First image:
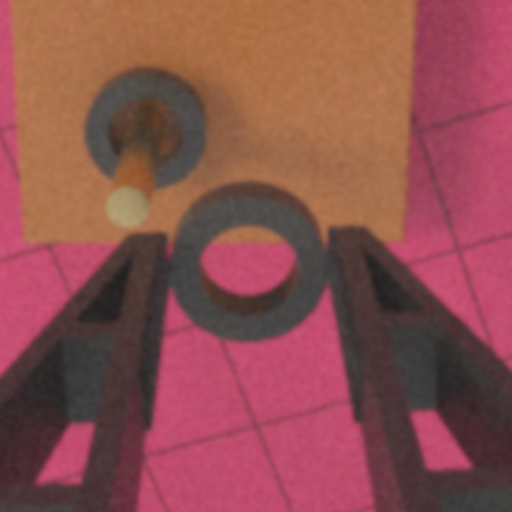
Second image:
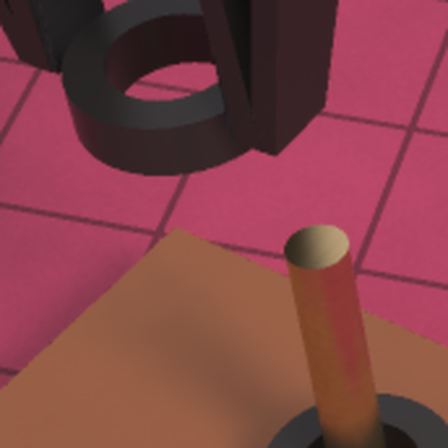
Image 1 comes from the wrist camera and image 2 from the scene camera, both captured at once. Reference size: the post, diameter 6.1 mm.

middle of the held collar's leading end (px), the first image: (248, 251)
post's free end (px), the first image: (127, 207)
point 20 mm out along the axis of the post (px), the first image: (111, 272)
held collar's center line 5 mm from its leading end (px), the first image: (248, 268)
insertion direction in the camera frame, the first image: [-0.03, -0.27, 0.96]
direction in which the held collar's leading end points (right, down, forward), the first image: [-0.03, -0.27, 0.96]
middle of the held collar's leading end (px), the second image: (182, 105)
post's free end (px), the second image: (316, 246)
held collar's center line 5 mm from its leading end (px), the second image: (173, 64)
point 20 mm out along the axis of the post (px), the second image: (284, 82)
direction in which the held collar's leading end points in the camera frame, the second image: [0.11, 0.72, 0.69]
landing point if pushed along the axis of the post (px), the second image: (197, 170)
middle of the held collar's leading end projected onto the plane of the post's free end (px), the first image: (247, 225)
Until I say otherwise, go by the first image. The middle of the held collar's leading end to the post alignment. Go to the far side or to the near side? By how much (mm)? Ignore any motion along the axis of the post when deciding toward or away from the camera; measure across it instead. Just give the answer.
1.1 mm to the near side
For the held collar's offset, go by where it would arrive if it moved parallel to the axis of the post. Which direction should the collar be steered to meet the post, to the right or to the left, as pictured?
It should be steered to the left.
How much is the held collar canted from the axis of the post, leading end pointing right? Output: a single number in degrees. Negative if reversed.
0
